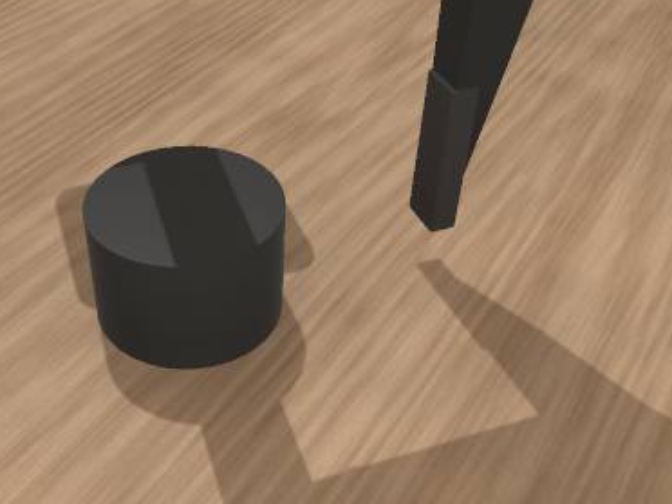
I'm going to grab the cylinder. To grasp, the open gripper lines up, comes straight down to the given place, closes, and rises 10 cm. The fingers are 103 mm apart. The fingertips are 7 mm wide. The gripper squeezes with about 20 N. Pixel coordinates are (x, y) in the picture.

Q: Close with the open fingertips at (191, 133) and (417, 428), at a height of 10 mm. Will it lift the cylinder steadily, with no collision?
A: No
